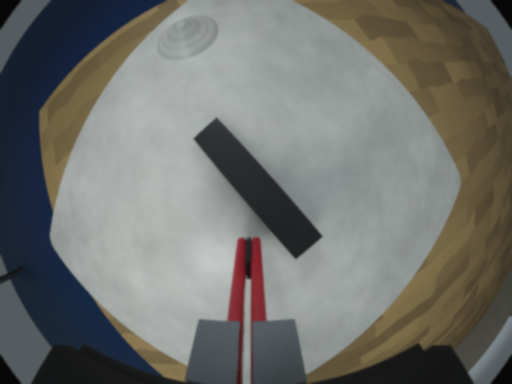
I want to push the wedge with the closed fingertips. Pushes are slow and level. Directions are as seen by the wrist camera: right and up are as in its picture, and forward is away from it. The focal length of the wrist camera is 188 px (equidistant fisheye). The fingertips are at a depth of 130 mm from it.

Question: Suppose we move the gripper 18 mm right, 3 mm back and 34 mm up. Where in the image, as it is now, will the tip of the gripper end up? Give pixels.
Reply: (276, 198)

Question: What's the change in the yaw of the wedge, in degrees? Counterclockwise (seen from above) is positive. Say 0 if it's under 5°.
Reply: 19

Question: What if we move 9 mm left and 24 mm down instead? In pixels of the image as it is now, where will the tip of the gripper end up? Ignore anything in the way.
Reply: (237, 276)
